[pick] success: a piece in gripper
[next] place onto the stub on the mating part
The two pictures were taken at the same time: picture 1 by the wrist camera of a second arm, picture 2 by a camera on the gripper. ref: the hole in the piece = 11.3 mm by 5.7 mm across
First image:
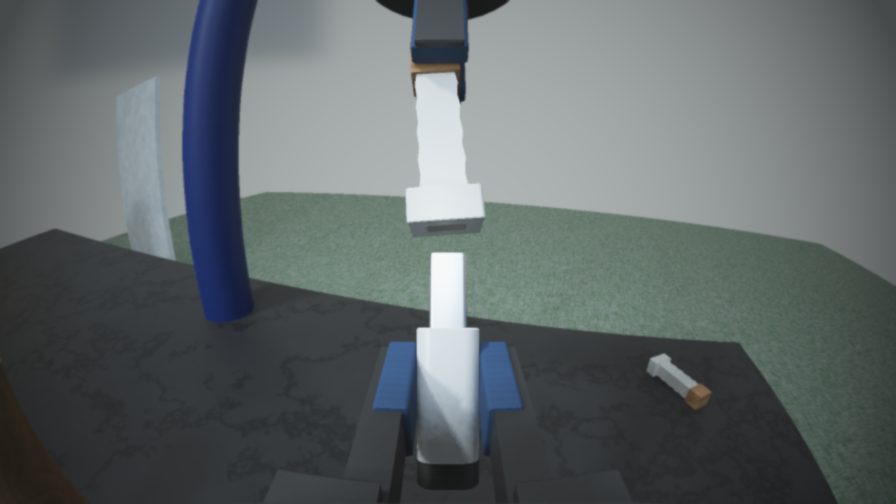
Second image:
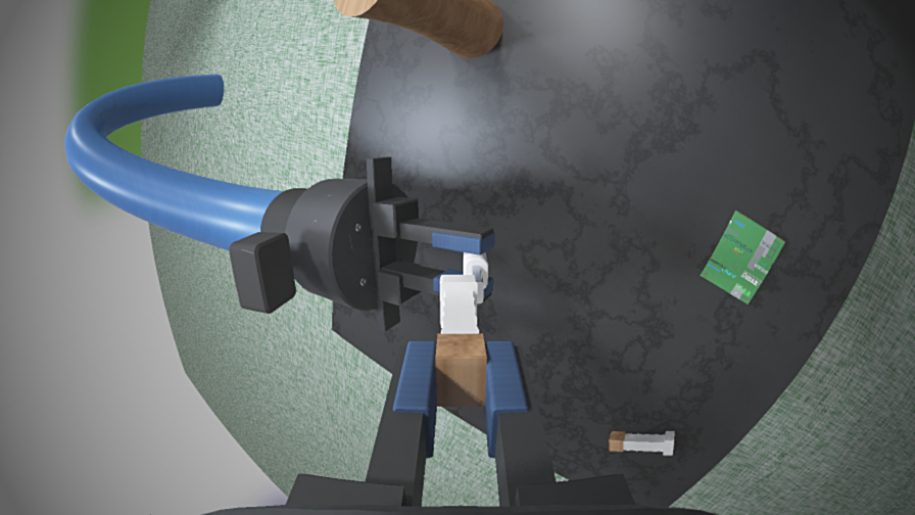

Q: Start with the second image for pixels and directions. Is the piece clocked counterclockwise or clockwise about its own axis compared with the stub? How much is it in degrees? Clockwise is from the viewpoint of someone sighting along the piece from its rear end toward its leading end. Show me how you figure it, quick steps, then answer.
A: Across its leading end, its midline runs from x=441, y=297 to x=475, y=297
Matched to the stub, that would run from x=441, y=297 to x=475, y=297
So it's rolled about 0°
So: 0°
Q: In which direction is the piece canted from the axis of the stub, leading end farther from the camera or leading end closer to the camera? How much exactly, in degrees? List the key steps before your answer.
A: If it were straight, the piece would be seen about 25° from end-on
It's seen about 21° from end-on
Its rear end leans 25 - 21 = 4° closer to the camera, so its leading end points farther from the camera
So: Farther, 4°
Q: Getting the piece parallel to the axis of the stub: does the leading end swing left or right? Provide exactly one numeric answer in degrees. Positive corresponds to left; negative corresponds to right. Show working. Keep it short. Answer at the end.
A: Leading end at x=458, y=297
50 mm back along its center line: x=460, y=355
If it were straight, that would be at x=457, y=365
The difference has a component of 3.3 px right
At about 3.27 px/mm, that's 3.3 / 3.27 = 1.0 mm
Its rear end leans asin(1.0 / 50) = 1° that way, so its leading end points left
So: -1
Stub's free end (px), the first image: x=448, y=255
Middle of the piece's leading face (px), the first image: x=446, y=228
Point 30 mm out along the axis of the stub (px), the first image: x=448, y=162
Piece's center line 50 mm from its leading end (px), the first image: x=436, y=84
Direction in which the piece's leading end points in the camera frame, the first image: [0.07, 0.97, -0.23]
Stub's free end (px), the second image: x=477, y=292
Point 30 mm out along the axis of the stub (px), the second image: x=481, y=325
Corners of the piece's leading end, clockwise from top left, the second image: x=440, y=274, x=475, y=274, x=475, y=318, x=441, y=319
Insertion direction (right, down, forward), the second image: [0.01, -0.32, 0.95]
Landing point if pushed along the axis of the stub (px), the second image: x=458, y=291
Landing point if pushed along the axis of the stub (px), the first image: x=446, y=248
